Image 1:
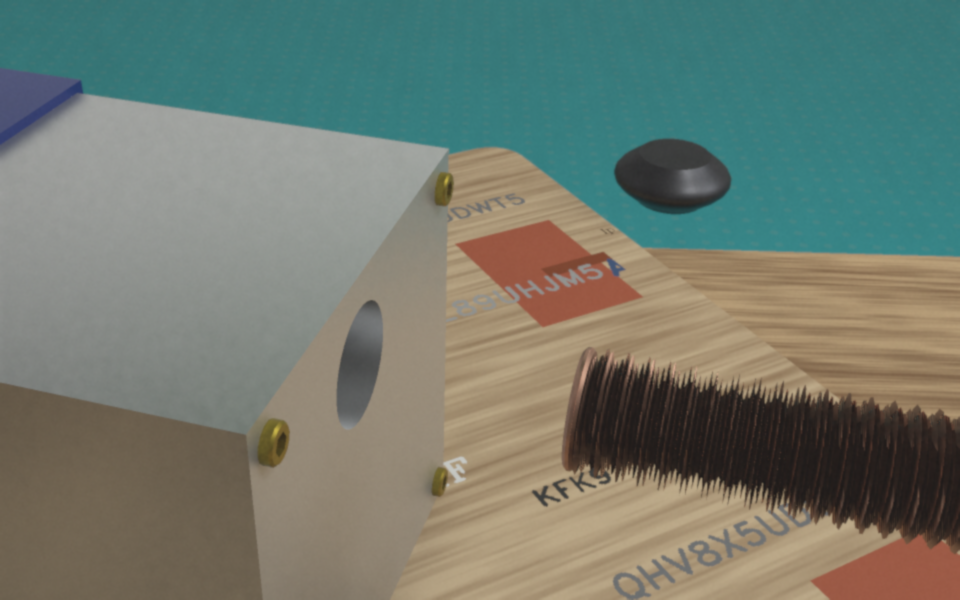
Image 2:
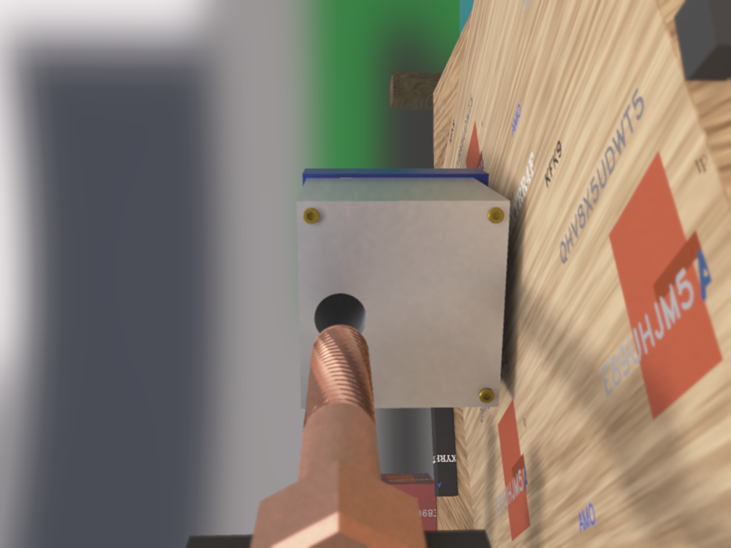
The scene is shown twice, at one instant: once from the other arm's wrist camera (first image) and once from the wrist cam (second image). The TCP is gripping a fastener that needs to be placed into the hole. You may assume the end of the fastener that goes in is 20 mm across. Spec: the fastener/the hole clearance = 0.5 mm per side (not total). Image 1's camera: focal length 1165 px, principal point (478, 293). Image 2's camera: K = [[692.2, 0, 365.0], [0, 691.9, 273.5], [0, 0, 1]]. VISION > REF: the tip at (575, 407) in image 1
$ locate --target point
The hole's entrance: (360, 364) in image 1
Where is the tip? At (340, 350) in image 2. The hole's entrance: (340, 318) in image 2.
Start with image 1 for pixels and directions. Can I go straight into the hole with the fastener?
Yes. It's lined up and straight, so slide it straight in.
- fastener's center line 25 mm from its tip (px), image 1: (740, 440)
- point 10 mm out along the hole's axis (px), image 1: (420, 376)
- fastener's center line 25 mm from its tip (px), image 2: (340, 378)
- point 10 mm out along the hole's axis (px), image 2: (340, 326)
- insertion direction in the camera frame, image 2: [-0.03, -0.25, 0.97]
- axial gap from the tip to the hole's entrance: 34.8 mm
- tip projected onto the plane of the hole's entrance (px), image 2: (340, 319)
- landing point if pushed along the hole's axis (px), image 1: (360, 366)
